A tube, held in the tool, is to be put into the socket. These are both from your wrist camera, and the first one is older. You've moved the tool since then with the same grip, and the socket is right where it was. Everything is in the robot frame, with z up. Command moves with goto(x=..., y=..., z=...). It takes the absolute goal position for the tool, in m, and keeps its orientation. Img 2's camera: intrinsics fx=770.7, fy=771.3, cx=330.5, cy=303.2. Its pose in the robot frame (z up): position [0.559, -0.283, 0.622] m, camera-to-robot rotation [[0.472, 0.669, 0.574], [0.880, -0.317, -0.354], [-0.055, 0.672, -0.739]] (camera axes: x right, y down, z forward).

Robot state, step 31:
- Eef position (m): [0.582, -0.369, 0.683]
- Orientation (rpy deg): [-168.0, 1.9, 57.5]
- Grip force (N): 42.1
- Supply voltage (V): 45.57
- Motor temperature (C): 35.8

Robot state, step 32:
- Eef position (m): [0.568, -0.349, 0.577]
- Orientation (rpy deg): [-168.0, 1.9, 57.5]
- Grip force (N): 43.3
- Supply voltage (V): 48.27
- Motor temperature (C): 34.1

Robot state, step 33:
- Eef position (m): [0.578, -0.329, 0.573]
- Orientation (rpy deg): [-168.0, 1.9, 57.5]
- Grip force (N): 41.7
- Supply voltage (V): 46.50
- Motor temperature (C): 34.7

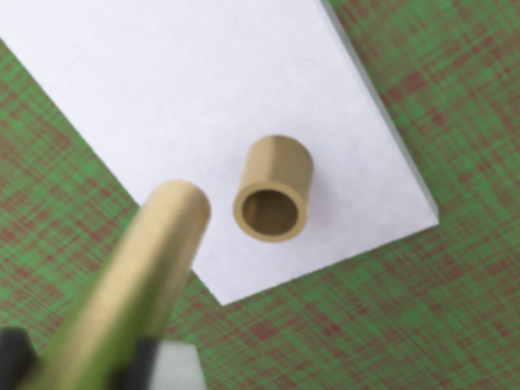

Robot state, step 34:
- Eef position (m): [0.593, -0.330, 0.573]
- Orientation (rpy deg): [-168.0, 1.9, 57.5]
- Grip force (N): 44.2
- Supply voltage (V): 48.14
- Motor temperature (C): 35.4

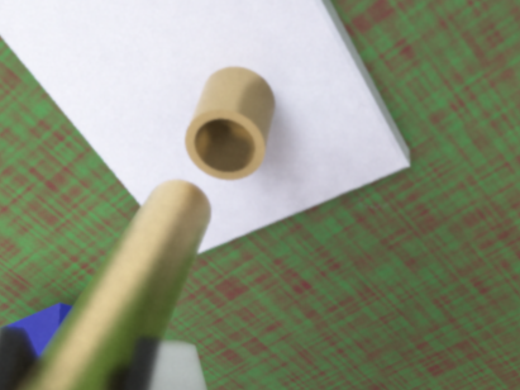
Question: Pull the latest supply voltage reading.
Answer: 48.14 V
